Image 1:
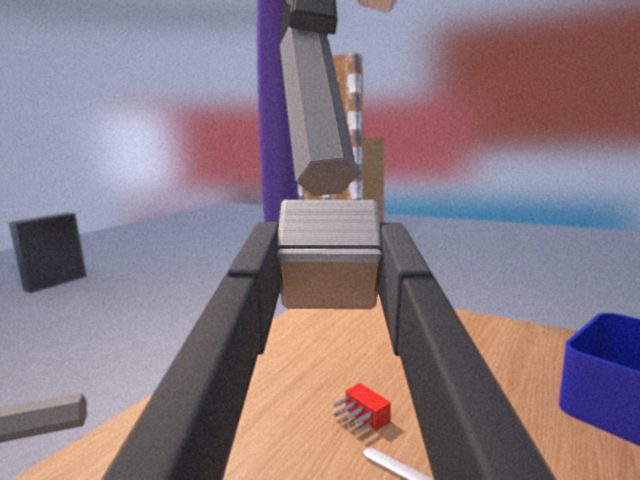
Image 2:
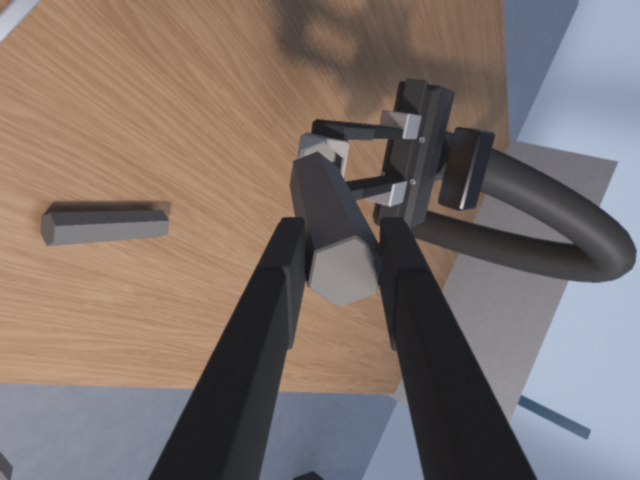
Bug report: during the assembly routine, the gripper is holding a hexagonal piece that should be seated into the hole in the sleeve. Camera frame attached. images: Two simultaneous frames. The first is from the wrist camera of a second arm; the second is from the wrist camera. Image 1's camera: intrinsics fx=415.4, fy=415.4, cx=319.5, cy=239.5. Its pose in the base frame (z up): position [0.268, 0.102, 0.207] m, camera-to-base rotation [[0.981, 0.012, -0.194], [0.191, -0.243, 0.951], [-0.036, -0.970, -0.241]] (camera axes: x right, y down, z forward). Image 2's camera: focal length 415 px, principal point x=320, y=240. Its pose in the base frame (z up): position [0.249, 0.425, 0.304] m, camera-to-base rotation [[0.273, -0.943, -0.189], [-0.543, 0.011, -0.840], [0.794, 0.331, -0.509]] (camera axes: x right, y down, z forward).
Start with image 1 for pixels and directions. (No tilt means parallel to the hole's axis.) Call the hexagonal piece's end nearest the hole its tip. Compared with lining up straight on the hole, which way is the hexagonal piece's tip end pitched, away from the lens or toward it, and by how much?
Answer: Away from the lens, 11°
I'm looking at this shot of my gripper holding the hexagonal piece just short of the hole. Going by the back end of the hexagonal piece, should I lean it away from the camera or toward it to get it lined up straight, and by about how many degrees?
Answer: Away from the camera, 11°
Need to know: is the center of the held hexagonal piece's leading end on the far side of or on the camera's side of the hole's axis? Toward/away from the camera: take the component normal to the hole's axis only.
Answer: far side
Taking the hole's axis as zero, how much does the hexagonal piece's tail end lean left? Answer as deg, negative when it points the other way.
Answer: +8
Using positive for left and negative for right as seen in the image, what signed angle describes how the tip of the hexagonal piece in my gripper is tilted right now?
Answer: -8°
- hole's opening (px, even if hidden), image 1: x=329, y=228
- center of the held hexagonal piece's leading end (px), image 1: x=327, y=179
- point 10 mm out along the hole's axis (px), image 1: x=329, y=208
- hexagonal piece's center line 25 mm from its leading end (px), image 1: x=319, y=133
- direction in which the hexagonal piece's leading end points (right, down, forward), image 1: [0.12, 0.85, -0.52]
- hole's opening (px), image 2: x=320, y=166
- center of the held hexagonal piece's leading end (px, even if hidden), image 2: x=313, y=175
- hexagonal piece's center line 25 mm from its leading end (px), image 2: x=319, y=194
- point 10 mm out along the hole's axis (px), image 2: x=319, y=169
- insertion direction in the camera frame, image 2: [0.05, -0.31, 0.95]
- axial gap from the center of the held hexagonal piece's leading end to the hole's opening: 0.0288 m
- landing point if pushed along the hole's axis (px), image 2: x=316, y=167
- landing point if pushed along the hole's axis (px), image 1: x=327, y=233
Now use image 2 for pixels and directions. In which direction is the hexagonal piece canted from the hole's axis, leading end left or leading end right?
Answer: left
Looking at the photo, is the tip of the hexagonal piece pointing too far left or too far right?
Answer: It's pointing too far left.
